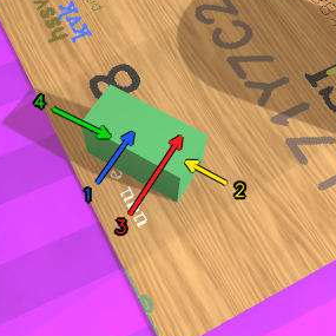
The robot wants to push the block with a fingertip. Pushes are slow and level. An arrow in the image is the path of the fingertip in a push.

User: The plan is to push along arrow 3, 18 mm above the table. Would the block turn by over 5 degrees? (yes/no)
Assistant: yes
